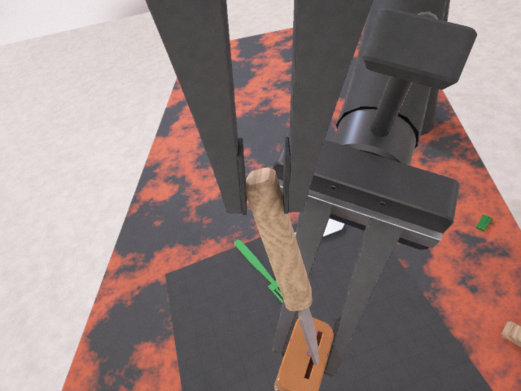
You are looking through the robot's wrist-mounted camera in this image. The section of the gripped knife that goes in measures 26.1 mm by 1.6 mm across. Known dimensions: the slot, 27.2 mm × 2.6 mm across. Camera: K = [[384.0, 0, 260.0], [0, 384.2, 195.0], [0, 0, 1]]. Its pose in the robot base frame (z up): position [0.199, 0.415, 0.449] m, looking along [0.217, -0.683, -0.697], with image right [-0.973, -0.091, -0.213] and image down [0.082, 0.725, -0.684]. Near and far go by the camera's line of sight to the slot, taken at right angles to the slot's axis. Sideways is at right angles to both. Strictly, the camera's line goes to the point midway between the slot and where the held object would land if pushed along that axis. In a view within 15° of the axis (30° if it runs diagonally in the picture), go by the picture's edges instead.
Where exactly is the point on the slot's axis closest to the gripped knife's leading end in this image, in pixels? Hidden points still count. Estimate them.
(315, 351)
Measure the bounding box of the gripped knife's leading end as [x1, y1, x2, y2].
[316, 346, 318, 362]
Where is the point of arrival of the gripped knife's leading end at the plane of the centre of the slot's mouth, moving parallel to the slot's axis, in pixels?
(316, 356)
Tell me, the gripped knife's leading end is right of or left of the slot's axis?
right
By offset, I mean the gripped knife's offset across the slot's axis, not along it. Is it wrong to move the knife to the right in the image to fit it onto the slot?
Yes
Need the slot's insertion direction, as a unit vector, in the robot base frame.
[0.27, -0.09, -0.96]
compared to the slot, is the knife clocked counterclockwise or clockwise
counterclockwise
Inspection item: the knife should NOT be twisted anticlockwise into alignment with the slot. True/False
True
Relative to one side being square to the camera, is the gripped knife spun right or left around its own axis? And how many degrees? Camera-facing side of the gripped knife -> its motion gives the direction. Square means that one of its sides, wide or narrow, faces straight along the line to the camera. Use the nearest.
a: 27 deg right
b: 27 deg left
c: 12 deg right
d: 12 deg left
d
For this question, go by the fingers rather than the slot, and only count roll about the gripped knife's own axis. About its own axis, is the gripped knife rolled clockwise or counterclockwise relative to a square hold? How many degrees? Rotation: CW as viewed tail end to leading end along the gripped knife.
5 deg clockwise
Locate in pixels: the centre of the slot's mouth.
(314, 354)
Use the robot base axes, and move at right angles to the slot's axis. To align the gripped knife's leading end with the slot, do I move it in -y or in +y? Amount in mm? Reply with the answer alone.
1 mm -y
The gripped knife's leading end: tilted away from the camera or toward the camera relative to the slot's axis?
toward
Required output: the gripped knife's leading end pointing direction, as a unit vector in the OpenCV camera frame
[0.29, 0.85, 0.44]
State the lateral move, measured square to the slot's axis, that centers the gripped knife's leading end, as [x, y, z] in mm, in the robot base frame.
[1.3, -1.0, 0.5]
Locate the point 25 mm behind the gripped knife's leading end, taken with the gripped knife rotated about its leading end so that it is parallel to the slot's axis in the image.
(325, 339)
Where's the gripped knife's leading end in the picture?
(317, 354)
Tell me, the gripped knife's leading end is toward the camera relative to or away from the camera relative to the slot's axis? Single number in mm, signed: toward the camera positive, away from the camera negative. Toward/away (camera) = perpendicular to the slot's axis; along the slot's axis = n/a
0
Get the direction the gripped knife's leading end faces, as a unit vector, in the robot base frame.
[-0.12, 0.29, -0.95]
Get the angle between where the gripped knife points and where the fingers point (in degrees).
25
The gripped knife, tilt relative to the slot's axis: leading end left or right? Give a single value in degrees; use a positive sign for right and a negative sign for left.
30
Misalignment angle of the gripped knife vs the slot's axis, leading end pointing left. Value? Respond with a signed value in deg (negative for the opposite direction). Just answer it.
-30
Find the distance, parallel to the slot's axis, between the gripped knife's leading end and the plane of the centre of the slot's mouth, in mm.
4 mm
